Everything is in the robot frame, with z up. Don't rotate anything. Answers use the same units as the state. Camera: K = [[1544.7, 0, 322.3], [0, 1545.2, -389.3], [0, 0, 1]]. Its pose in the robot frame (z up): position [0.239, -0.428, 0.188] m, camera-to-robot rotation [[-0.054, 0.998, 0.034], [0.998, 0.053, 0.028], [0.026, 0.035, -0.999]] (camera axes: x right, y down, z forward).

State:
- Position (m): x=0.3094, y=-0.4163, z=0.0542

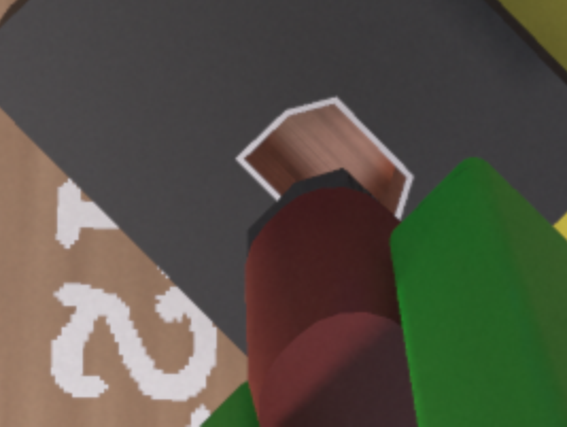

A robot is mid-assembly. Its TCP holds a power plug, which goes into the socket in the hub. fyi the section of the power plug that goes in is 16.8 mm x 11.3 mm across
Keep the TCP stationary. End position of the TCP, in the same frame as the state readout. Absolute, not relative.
x=0.3094, y=-0.4163, z=0.0542

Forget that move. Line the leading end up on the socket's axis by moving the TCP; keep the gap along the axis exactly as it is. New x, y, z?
x=0.3113, y=-0.4167, z=0.0542
